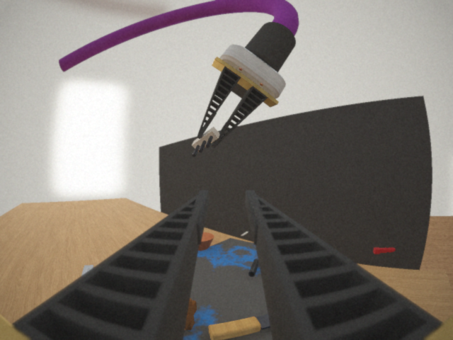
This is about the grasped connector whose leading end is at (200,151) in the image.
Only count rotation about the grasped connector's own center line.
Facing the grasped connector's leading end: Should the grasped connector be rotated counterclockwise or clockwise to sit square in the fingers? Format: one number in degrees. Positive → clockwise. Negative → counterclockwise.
-15

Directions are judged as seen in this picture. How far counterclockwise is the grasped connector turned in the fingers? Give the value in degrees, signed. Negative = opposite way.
-15

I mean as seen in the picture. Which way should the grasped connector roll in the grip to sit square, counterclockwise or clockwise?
Counterclockwise
